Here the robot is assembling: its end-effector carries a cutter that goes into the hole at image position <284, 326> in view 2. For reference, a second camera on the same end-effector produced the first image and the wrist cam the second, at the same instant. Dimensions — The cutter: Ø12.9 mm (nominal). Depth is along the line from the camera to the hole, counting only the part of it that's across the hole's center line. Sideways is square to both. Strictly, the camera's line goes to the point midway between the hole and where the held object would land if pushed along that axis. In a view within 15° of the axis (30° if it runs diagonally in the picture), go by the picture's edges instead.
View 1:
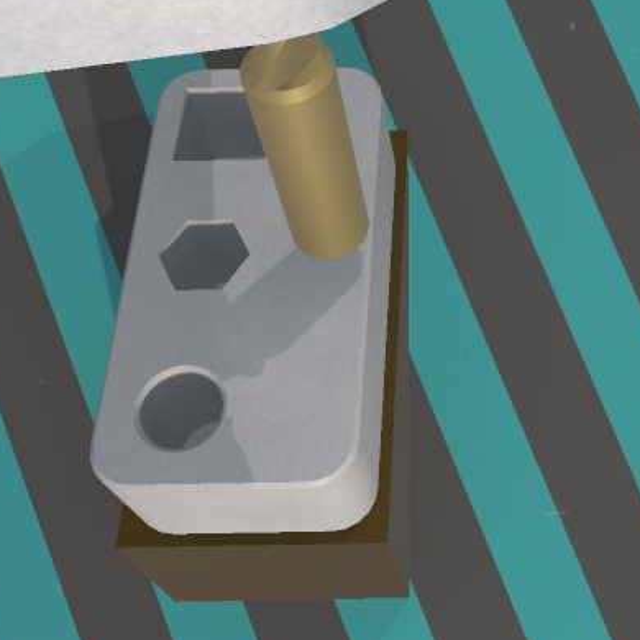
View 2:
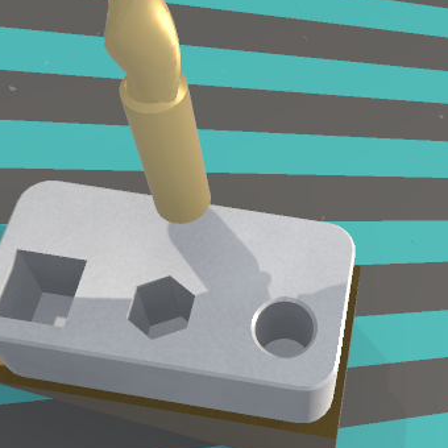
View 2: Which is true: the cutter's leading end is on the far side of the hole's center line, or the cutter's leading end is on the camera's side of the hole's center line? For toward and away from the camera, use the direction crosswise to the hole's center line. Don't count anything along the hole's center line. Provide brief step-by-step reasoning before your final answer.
View 2: leading end at (183, 203), hole at (284, 326)
View 1: leading end at (331, 230), hole at (180, 407)
Let g be the gap along the axis, d the offset away from view 2's camera, and s the offset to the right in view 2
s ≈ -19.6 mm
In view 2 it looks 28.5 mm out along the axis: 0.39 g + 0.91 d + 0.13 s = 28.5
In view 1 it looks 9.3 mm out along the axis: 0.47 g - 0.33 d - 0.82 s = 9.3
Solving: g = 7.3 mm, d = 31.0 mm
So: Far side

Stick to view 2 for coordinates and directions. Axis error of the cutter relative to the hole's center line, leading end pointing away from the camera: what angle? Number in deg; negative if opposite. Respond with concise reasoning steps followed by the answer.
If it were straight, the cutter would be seen about 33° from end-on
It's seen about 34° from end-on
Its rear end leans 34 - 33 = 1° away from the camera, so its leading end points towards the camera
So: -1

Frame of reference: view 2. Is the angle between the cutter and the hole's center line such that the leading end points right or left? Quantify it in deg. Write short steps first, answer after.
Leading end at (183, 203)
50 mm back along its center line: (144, 52)
If it were straight, that would be at (154, 56)
The difference has a component of 9.8 px left
At about 5.65 px/mm, that's 9.8 / 5.65 = 1.7 mm
Its rear end leans asin(1.7 / 50) = 2° that way, so its leading end points right
So: 2 deg right

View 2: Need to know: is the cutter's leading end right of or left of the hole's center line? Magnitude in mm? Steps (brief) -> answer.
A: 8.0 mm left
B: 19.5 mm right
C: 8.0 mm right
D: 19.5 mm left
Leading end at (183, 203), hole at (284, 326)
Gap along the axis ≈ 7.5 mm
Pushed straight in, it lands at (186, 219)
Its miss has a component of 84.6 px left
Scale that way ≈ 4.33 px/mm
Offset = 84.6 / 4.33 = 19.5 mm
So: D
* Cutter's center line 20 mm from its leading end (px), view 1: (312, 159)
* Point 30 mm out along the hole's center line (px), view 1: (118, 325)
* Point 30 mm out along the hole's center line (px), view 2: (284, 265)
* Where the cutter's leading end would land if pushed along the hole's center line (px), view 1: (338, 253)
